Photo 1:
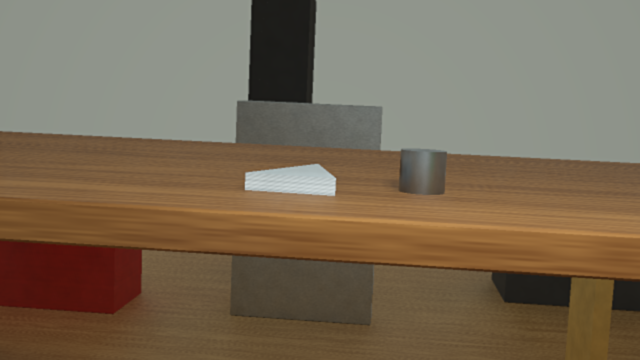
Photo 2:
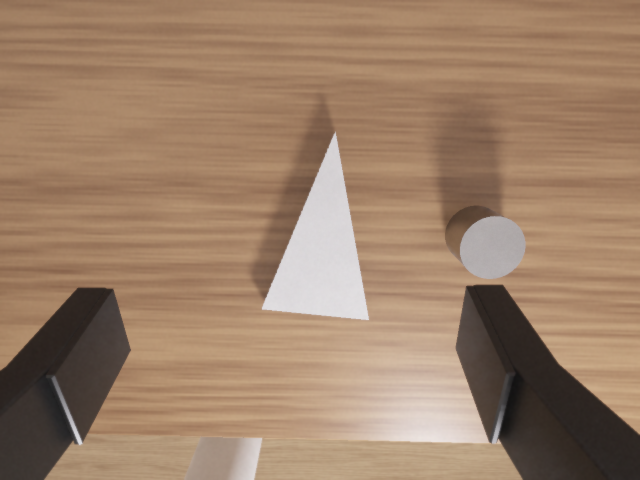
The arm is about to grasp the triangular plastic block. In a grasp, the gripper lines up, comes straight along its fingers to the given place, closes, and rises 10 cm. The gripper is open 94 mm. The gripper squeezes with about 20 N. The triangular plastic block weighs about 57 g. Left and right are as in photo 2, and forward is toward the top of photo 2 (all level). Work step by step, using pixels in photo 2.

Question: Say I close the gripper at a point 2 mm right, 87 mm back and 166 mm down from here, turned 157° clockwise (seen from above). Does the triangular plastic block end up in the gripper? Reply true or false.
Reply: Open fingertips: (250, 361) and (377, 310)
Their height above the table: 21 mm
Way in: clear.
Between the pads: nothing. They close 4 mm short of it.
Answer: false
